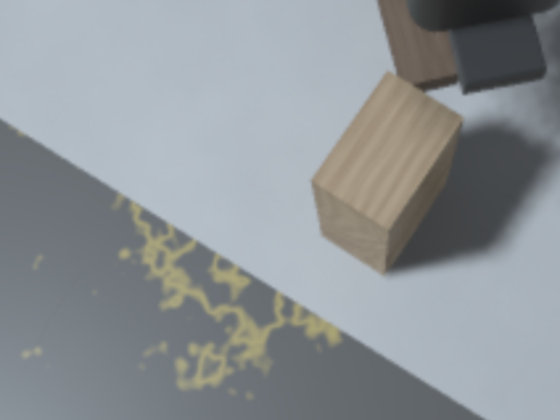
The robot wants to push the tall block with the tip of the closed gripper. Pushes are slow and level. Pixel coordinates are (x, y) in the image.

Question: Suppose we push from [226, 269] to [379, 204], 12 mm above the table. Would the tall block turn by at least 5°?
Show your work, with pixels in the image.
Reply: In the image, it goes mostly right.
The center of mass is at [385, 182]. Projected to the push's height, it's at [384, 203].
The push's line passes through the center of mass.
Pushing right, through the center of mass, slides it with almost no turn.
Answer: No.
